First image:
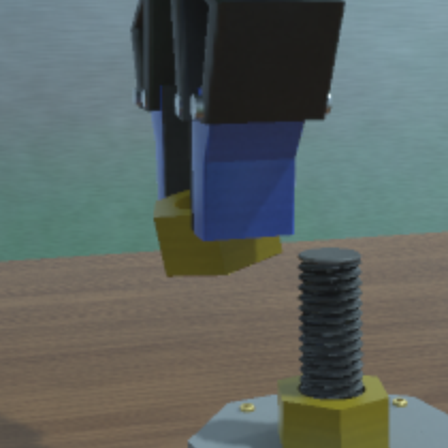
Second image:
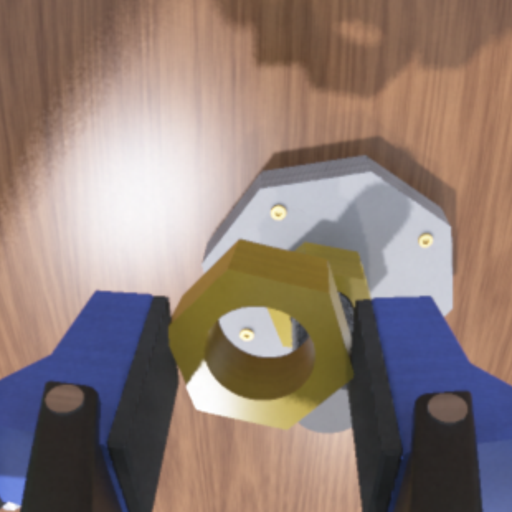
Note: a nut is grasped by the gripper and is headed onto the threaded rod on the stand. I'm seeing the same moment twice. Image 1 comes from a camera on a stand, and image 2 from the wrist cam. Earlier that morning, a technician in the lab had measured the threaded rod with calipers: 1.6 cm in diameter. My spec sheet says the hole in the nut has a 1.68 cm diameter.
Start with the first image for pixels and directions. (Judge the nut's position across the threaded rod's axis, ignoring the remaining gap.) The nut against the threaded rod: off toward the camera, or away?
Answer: toward the camera
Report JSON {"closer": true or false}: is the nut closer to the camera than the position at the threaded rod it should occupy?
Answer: {"closer": true}
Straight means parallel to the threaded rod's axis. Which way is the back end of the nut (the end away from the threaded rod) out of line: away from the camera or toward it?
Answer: Toward it
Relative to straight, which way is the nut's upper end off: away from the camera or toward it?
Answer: Its upper end is off toward the camera.
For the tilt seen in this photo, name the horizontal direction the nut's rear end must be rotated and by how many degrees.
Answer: Right, 10°
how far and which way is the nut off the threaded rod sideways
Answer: 24.6 mm left
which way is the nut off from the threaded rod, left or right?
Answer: left
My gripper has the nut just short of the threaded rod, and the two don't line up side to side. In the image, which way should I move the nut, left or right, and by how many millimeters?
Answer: Right, 24.6 mm
